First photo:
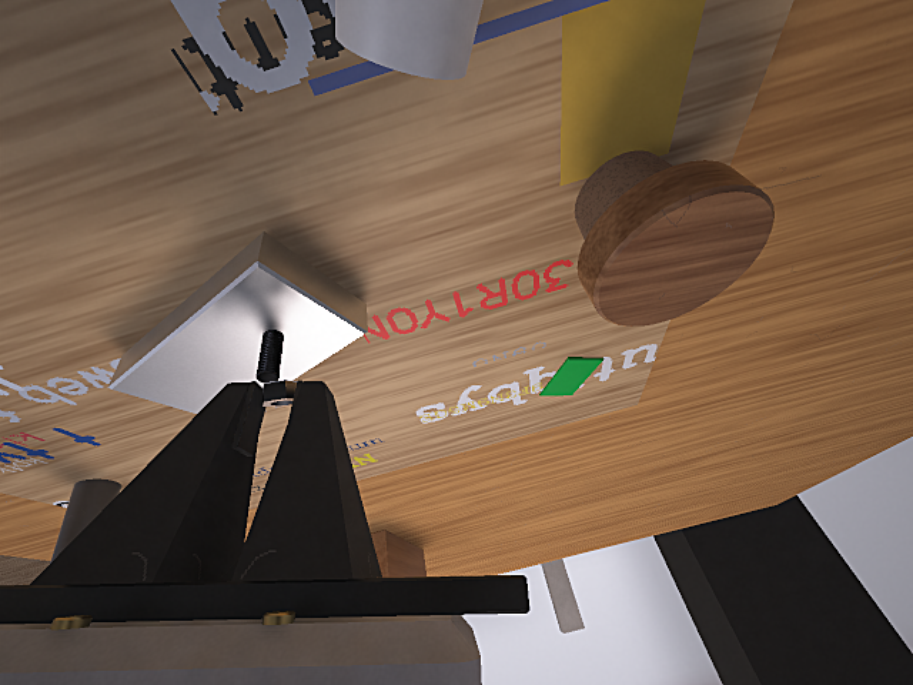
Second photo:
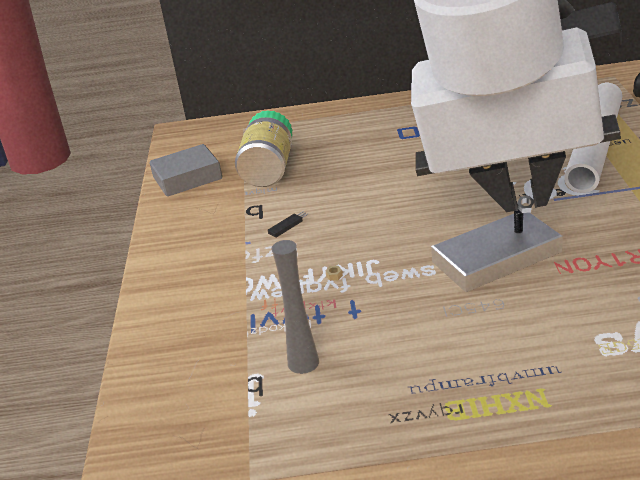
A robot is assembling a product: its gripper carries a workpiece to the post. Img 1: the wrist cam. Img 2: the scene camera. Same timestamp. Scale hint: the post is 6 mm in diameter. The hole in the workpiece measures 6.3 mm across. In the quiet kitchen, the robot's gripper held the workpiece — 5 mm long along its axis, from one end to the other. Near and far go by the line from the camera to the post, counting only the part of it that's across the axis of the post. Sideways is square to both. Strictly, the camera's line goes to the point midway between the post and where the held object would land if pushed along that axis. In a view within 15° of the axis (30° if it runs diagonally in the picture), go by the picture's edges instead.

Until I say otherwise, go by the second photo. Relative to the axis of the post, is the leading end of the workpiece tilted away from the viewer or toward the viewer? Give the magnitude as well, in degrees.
20 deg away
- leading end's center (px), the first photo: (282, 384)
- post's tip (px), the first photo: (267, 378)
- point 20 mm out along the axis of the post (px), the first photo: (257, 445)
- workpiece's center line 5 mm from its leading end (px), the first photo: (283, 402)
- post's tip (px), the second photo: (518, 210)
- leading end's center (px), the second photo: (525, 206)
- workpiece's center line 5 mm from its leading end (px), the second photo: (525, 202)
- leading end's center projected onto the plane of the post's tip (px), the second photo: (525, 210)
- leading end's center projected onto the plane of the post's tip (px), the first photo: (283, 376)
